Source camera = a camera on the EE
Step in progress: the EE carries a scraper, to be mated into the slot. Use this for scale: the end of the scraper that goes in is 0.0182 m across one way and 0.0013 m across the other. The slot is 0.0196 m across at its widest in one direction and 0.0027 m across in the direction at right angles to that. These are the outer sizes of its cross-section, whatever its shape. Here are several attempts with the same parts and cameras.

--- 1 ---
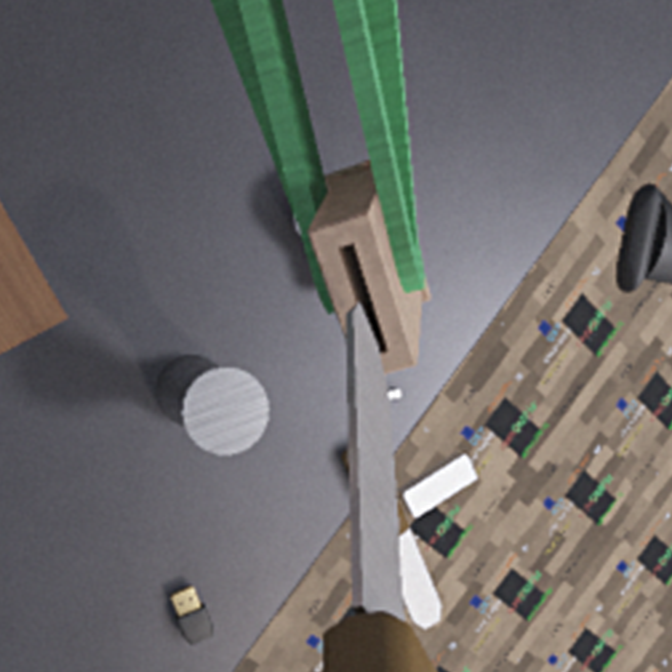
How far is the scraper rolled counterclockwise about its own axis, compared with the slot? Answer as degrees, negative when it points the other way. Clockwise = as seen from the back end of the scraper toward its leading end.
+0.3
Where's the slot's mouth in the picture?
(364,301)
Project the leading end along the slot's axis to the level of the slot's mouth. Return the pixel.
(369,315)

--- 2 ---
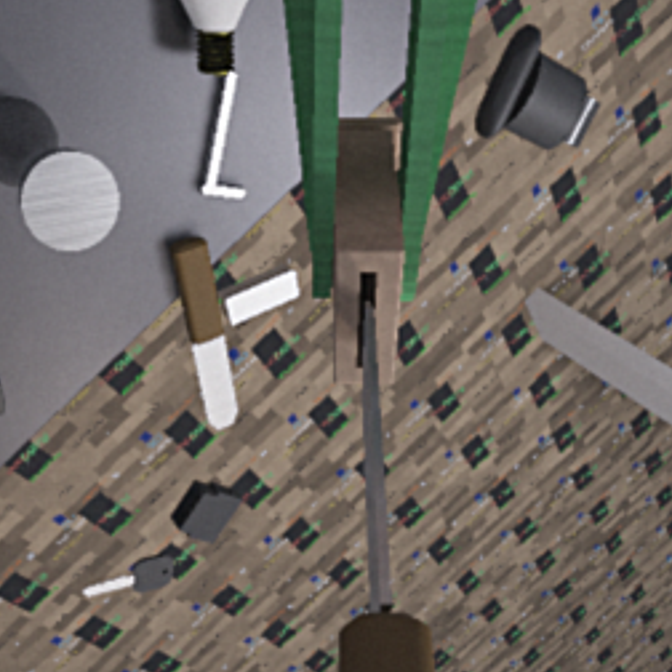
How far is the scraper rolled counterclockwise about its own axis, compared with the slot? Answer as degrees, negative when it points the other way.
0.0
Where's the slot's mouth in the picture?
(366,322)
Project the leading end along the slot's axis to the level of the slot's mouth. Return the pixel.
(366,322)
